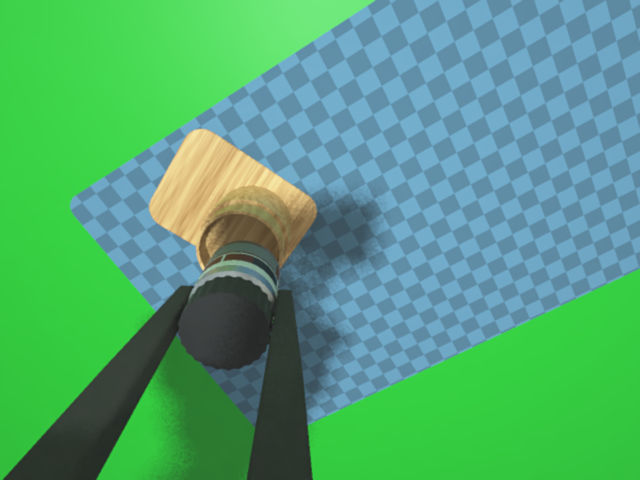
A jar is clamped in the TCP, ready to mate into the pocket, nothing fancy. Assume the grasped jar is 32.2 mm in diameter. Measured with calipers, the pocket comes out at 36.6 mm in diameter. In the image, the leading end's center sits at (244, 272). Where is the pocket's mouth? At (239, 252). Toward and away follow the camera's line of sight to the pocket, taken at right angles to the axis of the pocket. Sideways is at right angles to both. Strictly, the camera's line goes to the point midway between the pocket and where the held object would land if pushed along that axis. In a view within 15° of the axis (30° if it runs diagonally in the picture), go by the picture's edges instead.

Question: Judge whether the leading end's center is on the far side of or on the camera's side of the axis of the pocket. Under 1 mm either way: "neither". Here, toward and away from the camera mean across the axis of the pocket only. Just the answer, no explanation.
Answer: Far side
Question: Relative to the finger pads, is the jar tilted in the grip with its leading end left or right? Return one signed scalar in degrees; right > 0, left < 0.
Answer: -1
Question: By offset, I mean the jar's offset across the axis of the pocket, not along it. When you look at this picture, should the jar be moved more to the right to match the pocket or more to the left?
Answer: left
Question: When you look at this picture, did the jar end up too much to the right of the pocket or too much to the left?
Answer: right
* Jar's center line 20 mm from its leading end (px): (237, 293)
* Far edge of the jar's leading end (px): (233, 297)
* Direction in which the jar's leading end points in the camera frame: [-0.05, -0.35, 0.94]
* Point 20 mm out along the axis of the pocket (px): (230, 270)
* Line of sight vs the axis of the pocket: 24°
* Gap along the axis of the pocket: 5.9 mm
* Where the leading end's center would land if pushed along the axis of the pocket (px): (246, 266)
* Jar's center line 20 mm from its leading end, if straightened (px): (236, 293)
